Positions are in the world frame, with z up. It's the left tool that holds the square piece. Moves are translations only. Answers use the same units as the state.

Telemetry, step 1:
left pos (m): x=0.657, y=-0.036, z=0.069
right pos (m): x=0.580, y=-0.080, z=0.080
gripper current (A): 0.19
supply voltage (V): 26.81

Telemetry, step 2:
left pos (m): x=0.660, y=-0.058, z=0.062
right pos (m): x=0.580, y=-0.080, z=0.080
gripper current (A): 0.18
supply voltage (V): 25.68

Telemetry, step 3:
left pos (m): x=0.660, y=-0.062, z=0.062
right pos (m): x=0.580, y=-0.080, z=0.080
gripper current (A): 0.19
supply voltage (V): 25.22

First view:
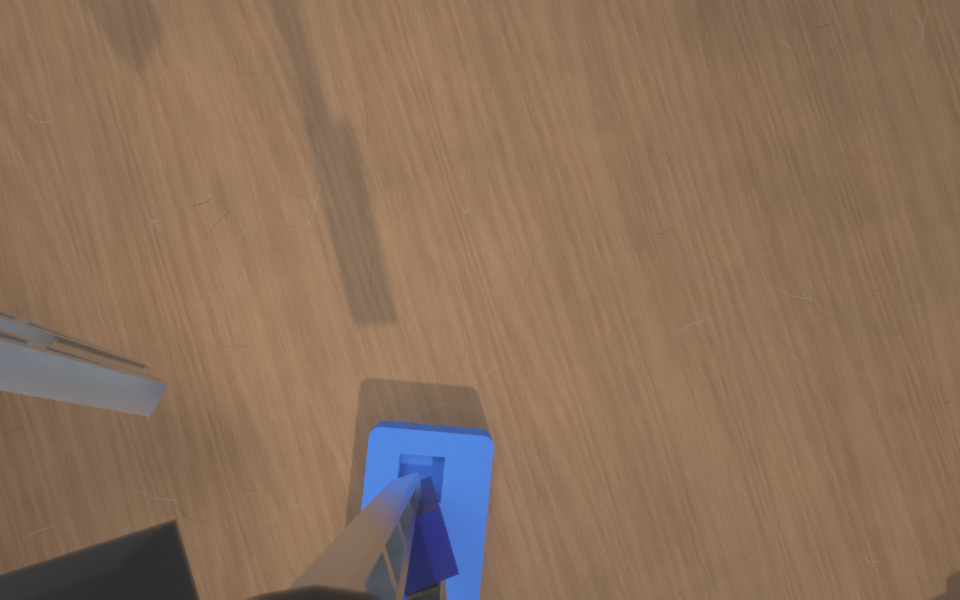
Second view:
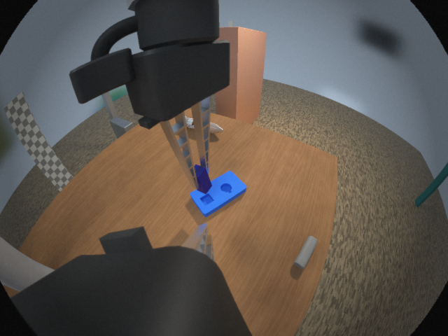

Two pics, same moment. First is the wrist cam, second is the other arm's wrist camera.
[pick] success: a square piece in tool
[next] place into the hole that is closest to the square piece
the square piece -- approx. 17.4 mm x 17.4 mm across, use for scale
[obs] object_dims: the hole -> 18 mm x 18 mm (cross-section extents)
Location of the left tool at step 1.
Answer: x=0.657, y=-0.036, z=0.069
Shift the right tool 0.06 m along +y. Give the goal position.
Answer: x=0.580, y=-0.020, z=0.080
